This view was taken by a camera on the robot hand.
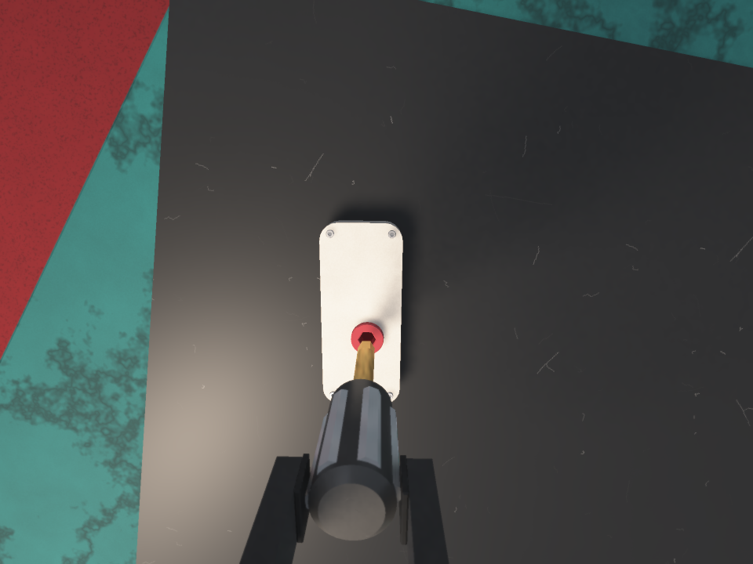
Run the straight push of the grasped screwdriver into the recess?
Yes. It's lined up and straight, so slide it straight in.
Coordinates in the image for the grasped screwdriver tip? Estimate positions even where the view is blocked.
(366, 347)
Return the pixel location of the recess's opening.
(367, 339)
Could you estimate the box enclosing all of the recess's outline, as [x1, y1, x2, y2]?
[359, 332, 375, 346]
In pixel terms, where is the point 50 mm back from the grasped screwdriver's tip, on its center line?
(361, 397)
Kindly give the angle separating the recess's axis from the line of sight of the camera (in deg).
22°
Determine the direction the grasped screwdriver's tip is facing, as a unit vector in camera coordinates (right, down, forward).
[0.01, -0.23, 0.97]
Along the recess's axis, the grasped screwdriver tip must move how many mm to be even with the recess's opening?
10.9 mm
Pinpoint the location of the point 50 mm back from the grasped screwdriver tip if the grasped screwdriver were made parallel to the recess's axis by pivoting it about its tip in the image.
(361, 398)
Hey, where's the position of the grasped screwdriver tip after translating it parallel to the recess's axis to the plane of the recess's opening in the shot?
(367, 339)
